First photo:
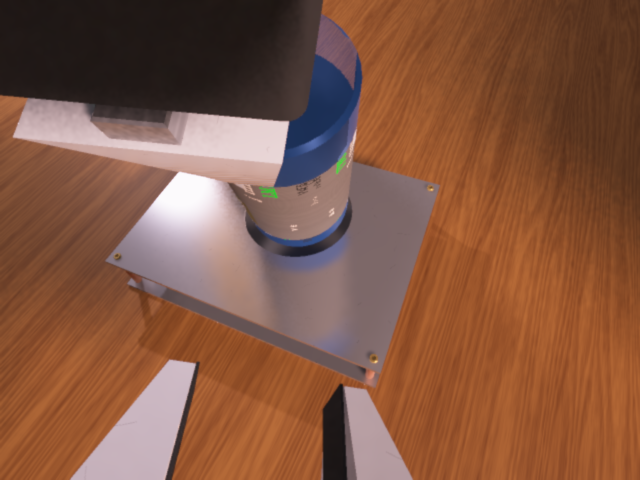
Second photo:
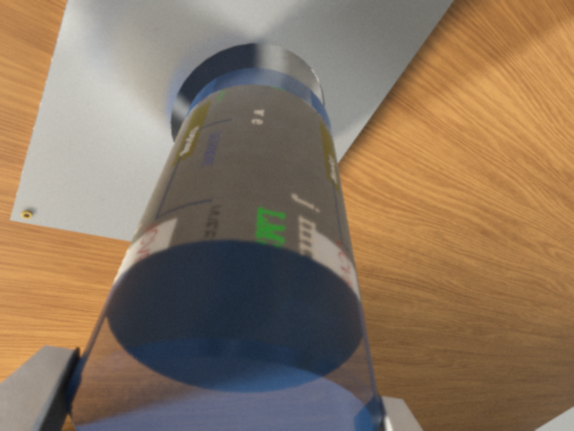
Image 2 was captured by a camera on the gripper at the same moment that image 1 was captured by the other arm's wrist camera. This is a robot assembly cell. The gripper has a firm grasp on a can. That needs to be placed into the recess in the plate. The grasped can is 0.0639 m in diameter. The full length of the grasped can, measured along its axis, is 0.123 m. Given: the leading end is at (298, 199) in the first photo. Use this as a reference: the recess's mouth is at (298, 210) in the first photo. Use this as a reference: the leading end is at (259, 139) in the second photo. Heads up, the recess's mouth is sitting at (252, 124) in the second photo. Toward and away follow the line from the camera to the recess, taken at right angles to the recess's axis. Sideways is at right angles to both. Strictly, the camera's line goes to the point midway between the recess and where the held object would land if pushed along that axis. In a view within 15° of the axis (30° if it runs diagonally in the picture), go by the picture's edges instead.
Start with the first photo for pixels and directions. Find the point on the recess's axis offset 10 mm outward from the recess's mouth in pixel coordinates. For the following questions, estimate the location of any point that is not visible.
(297, 201)
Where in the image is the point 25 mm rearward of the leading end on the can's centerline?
(294, 184)
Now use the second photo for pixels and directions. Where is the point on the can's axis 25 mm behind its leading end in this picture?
(255, 170)
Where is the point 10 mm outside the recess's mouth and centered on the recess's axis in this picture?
(257, 135)
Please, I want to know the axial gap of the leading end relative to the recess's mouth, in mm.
11.5
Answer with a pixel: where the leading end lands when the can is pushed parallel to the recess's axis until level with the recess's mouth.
(252, 126)
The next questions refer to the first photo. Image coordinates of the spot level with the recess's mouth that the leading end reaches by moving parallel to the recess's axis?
(299, 210)
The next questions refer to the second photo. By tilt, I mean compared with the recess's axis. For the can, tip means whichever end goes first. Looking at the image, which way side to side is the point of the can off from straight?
Right
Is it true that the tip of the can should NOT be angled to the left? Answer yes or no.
no
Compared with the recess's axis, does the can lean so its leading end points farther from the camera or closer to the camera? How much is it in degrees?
9.8° farther
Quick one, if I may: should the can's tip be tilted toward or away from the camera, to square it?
Toward
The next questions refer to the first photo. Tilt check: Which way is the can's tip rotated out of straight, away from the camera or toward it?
The tip is rotated 18.7° away from the camera.
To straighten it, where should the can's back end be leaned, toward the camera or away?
It should be leaned away from the camera.
